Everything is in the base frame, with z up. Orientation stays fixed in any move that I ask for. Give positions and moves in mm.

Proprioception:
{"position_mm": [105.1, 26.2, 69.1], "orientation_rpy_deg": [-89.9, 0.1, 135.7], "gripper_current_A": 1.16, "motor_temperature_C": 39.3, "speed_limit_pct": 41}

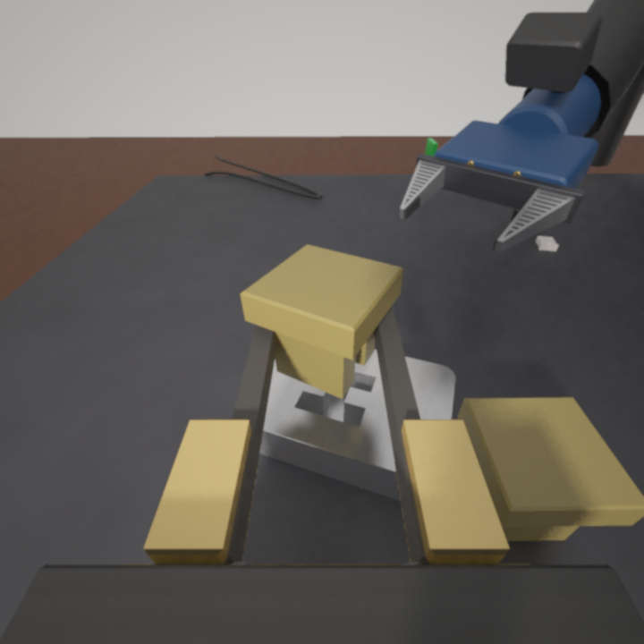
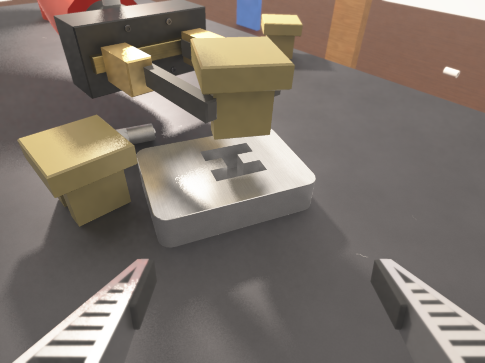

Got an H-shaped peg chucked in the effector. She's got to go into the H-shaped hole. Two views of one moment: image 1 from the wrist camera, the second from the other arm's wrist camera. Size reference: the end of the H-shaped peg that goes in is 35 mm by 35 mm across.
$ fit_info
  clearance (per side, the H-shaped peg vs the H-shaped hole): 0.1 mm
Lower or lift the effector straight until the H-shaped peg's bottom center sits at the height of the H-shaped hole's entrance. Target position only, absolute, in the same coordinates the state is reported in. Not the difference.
[105.1, 26.2, 44.2]

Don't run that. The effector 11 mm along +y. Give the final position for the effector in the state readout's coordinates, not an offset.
[105.1, 37.2, 69.1]

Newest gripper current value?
1.16 A
